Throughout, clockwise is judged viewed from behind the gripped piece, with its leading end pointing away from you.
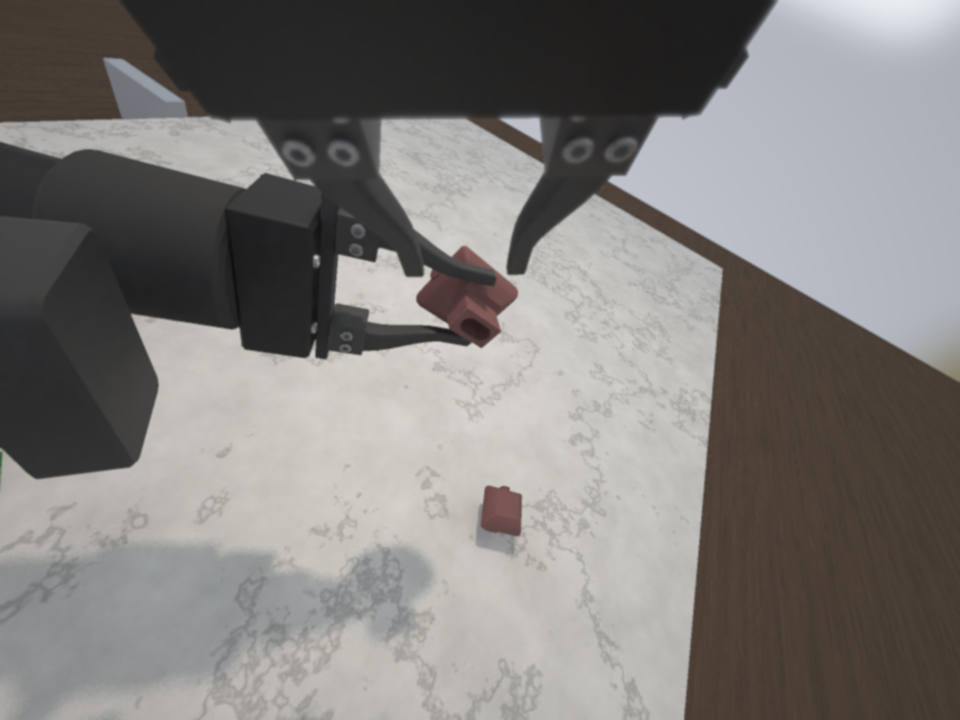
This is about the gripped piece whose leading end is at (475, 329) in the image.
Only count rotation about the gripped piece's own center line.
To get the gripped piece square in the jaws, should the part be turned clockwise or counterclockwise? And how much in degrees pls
26° clockwise
